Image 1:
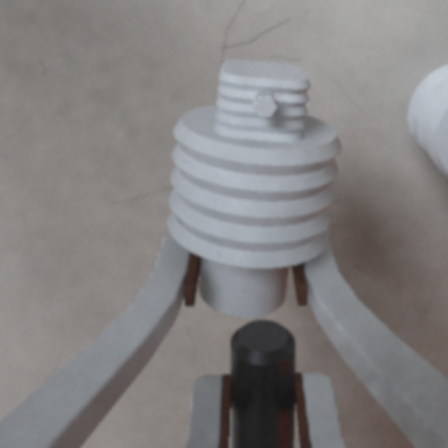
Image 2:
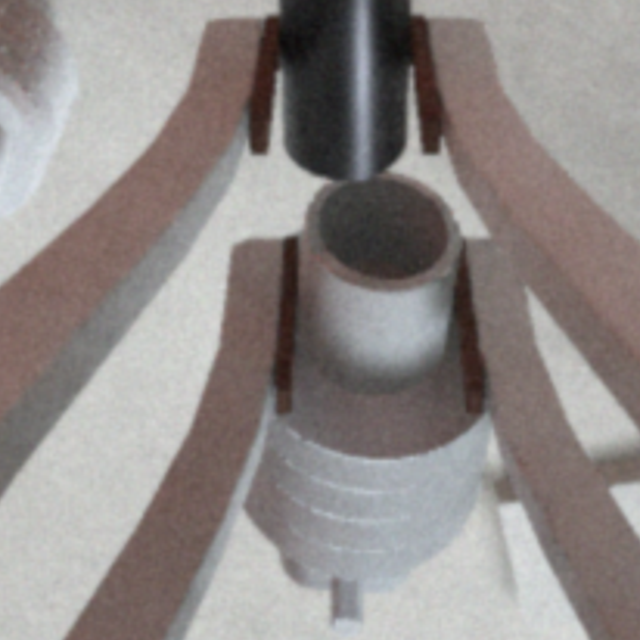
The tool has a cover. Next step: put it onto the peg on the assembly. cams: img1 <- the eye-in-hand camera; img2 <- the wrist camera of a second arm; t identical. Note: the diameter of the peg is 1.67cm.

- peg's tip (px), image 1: (262, 334)
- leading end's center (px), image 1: (242, 290)
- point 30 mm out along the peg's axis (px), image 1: (263, 224)
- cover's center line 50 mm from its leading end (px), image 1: (261, 95)
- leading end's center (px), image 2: (383, 225)
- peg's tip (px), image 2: (345, 146)
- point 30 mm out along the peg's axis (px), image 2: (345, 310)
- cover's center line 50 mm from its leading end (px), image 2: (347, 480)
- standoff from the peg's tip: 12.9 mm
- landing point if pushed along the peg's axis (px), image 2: (384, 151)
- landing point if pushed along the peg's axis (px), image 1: (242, 337)
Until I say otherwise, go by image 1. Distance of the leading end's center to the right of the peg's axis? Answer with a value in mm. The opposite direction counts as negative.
-5.2
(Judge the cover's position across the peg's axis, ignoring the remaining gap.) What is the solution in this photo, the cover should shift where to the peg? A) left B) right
B
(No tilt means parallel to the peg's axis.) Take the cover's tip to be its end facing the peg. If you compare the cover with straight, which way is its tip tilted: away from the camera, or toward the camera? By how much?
Away from the camera, 2 degrees
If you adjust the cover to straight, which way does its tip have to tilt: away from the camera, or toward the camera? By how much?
Toward the camera, 2 degrees
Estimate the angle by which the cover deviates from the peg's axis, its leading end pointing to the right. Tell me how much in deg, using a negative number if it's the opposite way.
-5
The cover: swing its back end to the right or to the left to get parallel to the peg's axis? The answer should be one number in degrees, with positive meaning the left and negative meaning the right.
5
